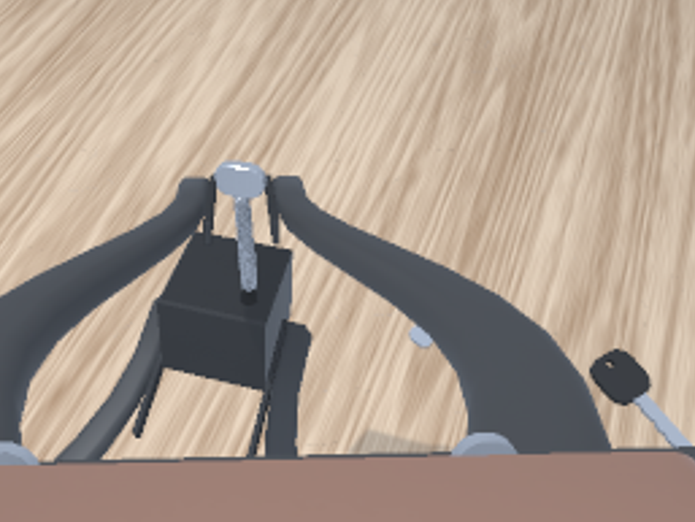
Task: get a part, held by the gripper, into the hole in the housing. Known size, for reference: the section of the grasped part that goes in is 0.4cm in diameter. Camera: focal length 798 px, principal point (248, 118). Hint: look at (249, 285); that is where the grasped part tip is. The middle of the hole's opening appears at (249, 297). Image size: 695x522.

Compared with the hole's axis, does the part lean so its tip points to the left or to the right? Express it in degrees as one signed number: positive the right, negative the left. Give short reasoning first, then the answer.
Tip at (249, 285)
30 mm back along its center line: (240, 186)
If it were straight, that would be at (248, 189)
The difference has a component of 7.9 px to the left
At about 4.43 px/mm, that's 7.9 / 4.43 = 1.8 mm
Its back end leans asin(1.8 / 30) = 3° that way, so its tip points to the right
Answer: 3

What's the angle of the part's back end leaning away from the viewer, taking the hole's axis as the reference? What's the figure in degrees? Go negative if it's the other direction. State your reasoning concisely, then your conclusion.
If it were straight, the part would be seen about 45° from end-on
It's seen about 47° from end-on
Its back end leans 47 - 45 = 2° away from the viewer, so its tip points toward the viewer
Answer: 2

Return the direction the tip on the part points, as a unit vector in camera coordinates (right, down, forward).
[0.07, 0.86, 0.51]

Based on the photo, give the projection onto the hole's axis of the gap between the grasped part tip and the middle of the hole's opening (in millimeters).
2.6

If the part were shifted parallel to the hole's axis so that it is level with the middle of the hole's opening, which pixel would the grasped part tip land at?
(249, 293)
